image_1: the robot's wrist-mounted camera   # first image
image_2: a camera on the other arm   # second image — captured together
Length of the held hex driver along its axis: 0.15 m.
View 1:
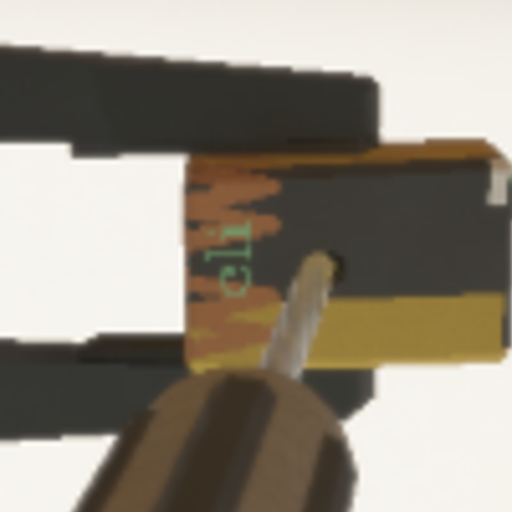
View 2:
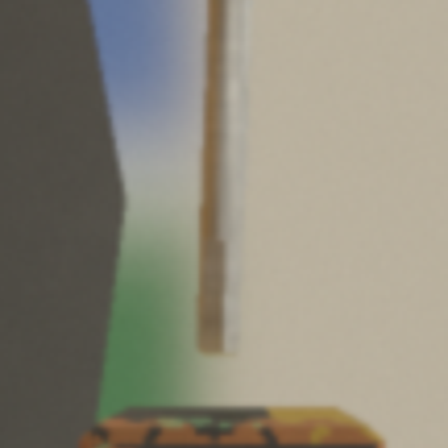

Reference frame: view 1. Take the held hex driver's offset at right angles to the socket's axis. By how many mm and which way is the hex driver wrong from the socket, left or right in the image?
2 mm left

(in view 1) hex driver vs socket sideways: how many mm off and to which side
2 mm, left

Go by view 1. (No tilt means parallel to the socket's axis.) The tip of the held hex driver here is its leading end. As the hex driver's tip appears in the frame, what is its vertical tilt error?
Tip tilted up

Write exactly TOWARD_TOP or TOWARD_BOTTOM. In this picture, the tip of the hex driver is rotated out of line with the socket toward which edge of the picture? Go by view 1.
TOWARD_TOP

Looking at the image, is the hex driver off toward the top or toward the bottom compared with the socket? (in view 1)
It's off toward the top of the image.

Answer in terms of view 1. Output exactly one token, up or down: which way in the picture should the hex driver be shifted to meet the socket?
down

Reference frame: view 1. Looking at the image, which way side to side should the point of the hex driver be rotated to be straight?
Left

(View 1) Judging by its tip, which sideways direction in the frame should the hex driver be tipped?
Left

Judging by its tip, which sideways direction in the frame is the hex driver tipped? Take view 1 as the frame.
Right
